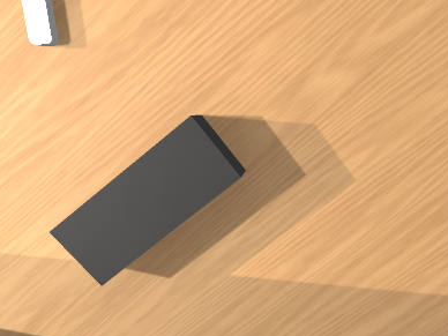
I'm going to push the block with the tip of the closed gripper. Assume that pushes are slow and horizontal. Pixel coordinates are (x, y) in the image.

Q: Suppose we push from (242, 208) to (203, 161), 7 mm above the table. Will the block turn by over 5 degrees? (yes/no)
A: yes
